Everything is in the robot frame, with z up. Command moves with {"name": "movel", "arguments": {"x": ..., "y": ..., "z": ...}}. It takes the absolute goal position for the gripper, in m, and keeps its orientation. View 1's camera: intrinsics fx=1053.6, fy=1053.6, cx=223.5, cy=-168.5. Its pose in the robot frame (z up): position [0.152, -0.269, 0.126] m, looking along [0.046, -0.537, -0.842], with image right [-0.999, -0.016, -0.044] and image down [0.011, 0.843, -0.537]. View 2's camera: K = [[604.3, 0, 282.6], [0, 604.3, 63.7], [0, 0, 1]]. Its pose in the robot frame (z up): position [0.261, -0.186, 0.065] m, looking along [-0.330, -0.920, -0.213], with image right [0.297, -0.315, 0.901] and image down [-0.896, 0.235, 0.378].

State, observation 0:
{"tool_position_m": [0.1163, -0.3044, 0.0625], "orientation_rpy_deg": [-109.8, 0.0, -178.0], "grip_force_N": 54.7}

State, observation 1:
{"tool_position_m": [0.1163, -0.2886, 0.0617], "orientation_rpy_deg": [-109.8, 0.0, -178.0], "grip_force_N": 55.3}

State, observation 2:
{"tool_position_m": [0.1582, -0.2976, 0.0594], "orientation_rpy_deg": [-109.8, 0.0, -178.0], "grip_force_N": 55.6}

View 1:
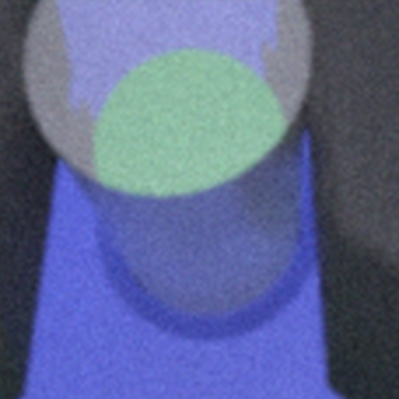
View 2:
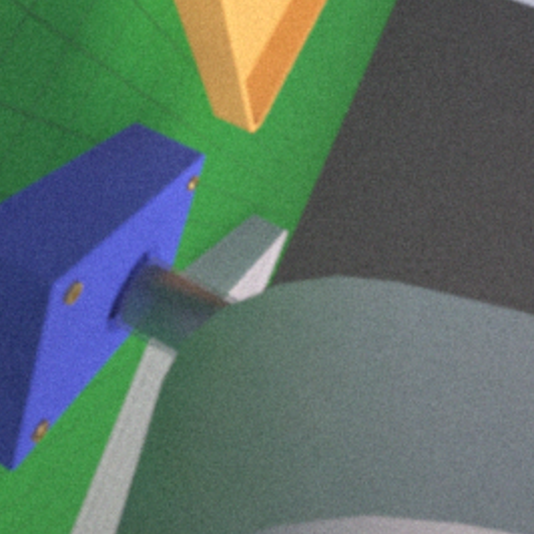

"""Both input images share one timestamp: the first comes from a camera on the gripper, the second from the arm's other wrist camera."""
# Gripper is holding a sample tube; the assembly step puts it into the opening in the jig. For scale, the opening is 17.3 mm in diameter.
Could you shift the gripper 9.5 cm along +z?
{"name": "movel", "arguments": {"x": 0.1582, "y": -0.2976, "z": 0.1544}}

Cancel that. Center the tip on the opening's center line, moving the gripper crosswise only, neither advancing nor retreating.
{"name": "movel", "arguments": {"x": 0.1582, "y": -0.2979, "z": 0.0594}}

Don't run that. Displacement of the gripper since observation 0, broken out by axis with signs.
[0.0419, 0.0068, -0.0031]
